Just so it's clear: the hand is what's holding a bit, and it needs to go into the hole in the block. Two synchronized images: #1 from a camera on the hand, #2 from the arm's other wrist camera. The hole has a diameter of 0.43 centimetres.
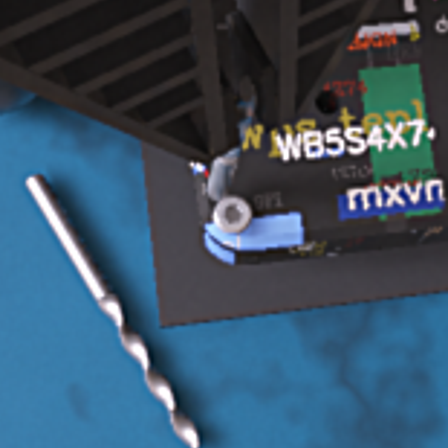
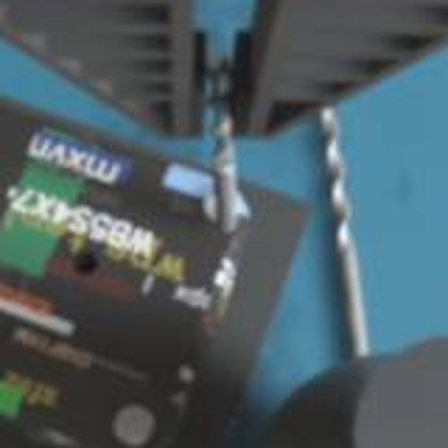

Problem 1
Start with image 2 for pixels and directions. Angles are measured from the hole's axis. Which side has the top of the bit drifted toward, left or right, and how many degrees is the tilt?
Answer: Left, 3°

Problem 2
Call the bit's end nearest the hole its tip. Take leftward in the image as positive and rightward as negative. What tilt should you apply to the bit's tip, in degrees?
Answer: 3°

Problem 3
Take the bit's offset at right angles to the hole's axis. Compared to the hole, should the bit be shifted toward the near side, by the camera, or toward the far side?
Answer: Toward the near side, 4.3 mm.

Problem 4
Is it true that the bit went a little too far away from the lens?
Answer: Yes

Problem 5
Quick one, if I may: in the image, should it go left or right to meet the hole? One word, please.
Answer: left

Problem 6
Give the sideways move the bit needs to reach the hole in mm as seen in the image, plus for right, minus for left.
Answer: -23.8 mm
